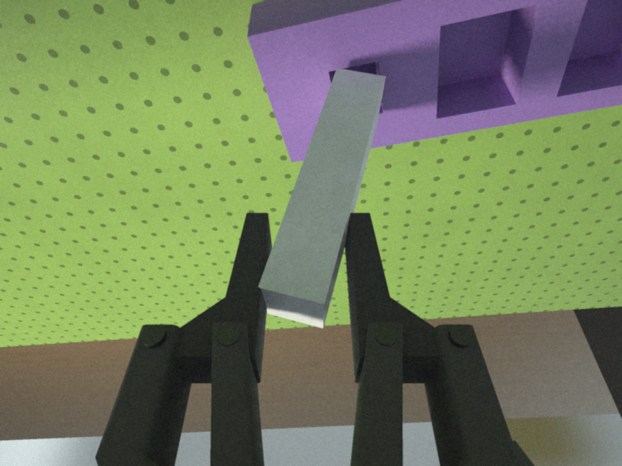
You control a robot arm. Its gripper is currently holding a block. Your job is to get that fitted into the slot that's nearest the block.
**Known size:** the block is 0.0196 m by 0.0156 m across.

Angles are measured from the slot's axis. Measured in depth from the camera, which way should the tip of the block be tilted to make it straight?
Away from the camera

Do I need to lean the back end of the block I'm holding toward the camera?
Yes.

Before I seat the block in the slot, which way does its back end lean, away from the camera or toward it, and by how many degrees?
Away from the camera, by 4 degrees.

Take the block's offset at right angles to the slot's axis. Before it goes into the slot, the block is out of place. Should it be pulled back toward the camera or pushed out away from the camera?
Pushed out

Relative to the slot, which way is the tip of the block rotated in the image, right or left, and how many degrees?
Right, 18 degrees

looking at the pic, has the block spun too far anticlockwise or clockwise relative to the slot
clockwise

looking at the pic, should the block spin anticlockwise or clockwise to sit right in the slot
anticlockwise
